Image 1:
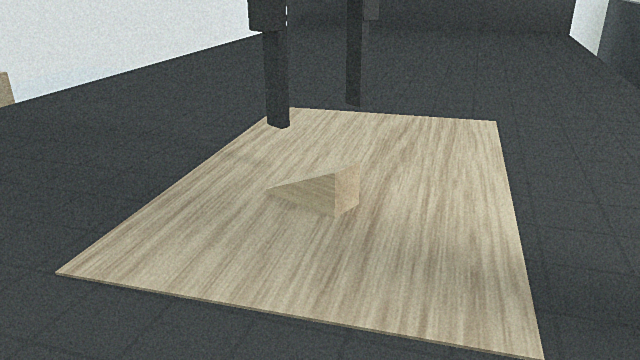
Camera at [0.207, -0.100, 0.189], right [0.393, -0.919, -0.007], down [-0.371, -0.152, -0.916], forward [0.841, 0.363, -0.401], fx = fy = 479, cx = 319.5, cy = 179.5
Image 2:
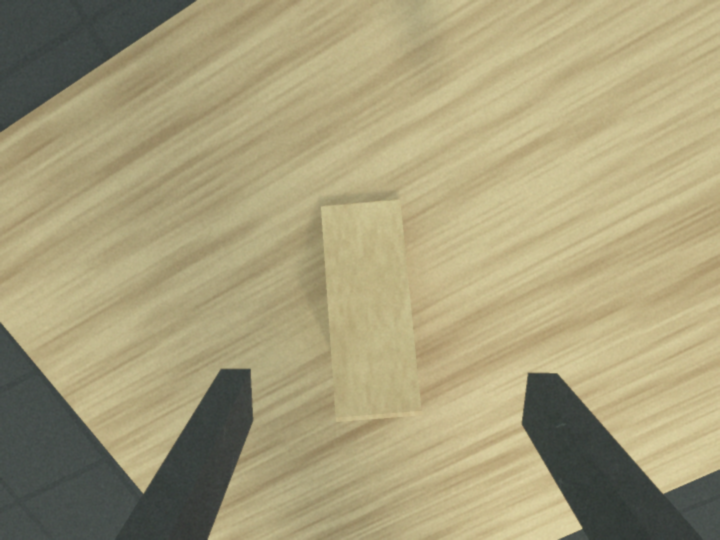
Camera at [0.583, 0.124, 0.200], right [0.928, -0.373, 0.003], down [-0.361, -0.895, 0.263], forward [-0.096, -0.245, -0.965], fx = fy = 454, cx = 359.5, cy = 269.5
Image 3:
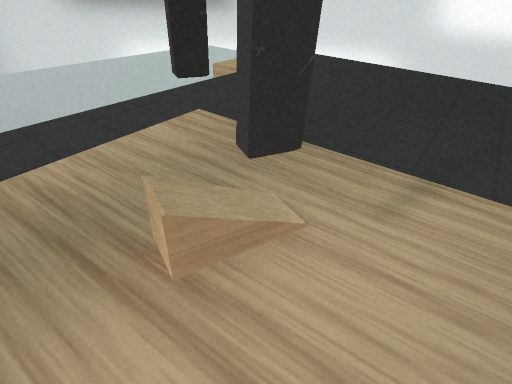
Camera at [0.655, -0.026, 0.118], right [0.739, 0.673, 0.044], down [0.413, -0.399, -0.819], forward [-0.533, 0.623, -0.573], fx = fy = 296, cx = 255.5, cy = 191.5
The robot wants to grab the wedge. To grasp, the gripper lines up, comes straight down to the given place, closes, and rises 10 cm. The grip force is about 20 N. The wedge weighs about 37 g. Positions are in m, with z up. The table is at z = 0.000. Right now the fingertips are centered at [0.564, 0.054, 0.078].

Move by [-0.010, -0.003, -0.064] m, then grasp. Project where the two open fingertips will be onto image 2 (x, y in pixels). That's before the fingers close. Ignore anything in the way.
[269, 329] and [453, 332]

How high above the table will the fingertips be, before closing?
0.014 m

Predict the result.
It's held firmly, and lifts cleanly.

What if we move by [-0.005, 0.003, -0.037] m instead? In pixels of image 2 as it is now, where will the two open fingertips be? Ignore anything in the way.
[260, 338] and [474, 340]

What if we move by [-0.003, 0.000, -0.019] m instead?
[257, 366] and [495, 369]
